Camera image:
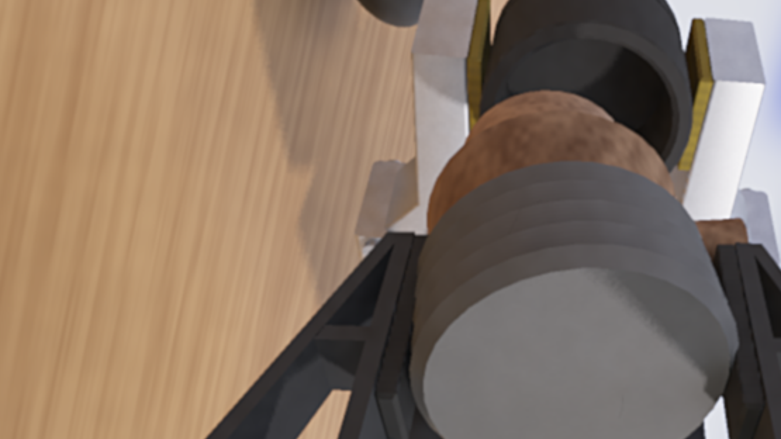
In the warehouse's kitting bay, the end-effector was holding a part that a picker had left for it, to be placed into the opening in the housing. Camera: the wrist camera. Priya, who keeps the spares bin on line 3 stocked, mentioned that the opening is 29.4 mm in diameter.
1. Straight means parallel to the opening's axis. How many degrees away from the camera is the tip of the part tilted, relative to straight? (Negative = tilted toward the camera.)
4.6°
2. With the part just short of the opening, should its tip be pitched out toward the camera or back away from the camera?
Out toward the camera
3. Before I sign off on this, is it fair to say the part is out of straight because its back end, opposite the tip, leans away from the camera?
No
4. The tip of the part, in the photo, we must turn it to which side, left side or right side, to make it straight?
right
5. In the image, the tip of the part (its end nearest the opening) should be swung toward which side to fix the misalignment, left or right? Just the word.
right
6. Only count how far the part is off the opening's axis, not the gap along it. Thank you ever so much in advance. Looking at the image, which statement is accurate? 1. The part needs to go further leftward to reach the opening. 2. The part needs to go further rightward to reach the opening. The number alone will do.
2
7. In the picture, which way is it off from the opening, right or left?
left
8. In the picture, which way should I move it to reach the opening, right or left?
right
